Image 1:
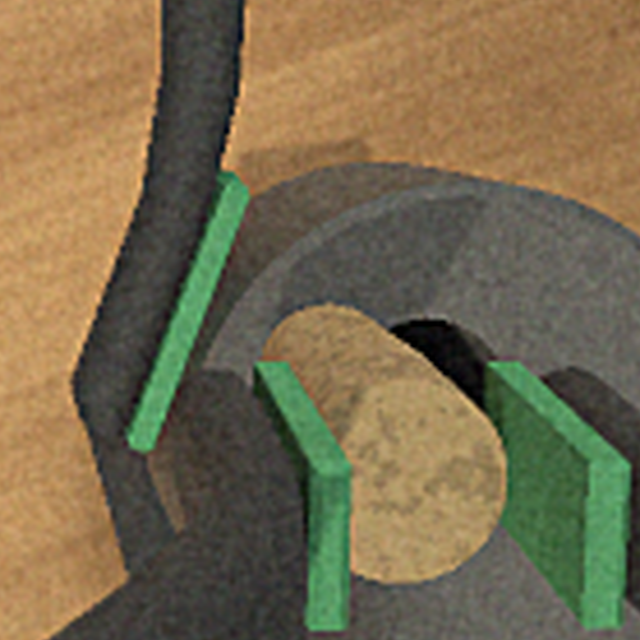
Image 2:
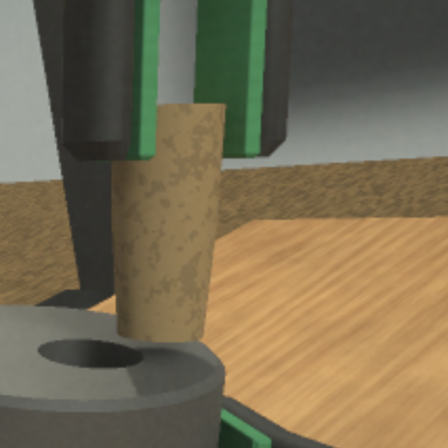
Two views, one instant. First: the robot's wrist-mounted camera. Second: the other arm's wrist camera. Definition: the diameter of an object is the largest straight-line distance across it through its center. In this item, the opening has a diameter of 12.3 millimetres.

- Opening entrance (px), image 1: (425, 403)
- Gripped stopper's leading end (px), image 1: (326, 371)
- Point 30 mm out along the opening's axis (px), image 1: (548, 488)
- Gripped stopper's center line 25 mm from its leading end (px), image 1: (398, 475)
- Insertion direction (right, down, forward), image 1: [-0.02, -0.05, 1.00]
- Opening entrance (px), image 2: (89, 353)
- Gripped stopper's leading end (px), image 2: (159, 335)
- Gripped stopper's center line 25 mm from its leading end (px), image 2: (167, 119)
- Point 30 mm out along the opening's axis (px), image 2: (108, 93)
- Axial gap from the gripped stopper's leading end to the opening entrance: 2.2 mm
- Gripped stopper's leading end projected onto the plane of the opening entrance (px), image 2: (157, 352)
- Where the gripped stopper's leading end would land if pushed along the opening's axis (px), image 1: (320, 366)

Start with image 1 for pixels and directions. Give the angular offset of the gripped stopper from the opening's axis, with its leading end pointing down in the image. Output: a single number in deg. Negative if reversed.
-6

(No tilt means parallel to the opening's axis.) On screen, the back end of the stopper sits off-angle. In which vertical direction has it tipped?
Down

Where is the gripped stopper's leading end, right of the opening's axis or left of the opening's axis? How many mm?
Left, 7.7 mm

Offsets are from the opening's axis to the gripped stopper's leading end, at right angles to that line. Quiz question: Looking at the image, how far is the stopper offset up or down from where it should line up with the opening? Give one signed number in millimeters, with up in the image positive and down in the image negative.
+2.7 mm

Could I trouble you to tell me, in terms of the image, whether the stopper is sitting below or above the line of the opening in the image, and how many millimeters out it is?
Above, 2.7 mm
